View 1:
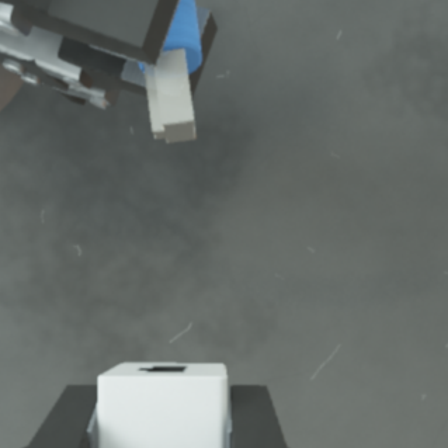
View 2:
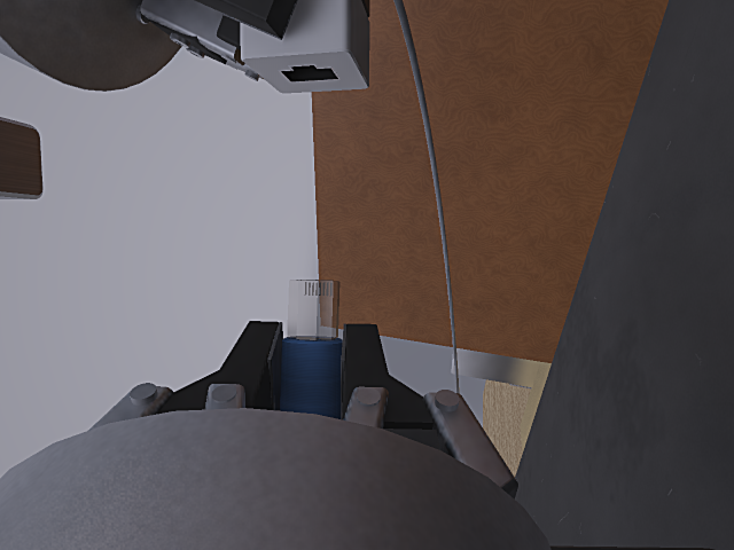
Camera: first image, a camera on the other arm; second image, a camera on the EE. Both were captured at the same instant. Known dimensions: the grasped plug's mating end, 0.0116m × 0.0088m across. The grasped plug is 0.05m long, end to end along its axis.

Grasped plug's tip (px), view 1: (179, 132)
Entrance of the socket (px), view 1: (167, 369)
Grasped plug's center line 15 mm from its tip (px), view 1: (170, 62)
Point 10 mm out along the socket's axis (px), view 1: (168, 321)
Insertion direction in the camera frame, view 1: [0.00, 1.00, 0.00]
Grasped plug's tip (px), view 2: (314, 280)
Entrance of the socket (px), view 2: (310, 75)
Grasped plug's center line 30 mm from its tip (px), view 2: (311, 397)
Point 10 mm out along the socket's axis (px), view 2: (310, 117)
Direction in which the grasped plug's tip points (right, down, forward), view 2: [0.03, -1.00, 0.04]
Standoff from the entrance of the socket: 50.2 mm
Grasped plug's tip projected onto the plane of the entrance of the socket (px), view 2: (313, 78)
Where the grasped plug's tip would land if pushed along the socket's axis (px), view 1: (178, 369)
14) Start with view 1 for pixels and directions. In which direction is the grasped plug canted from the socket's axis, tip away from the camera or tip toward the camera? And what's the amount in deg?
Toward, 1°
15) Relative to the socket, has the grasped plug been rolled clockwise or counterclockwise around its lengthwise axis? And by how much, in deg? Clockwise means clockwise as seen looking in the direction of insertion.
0°
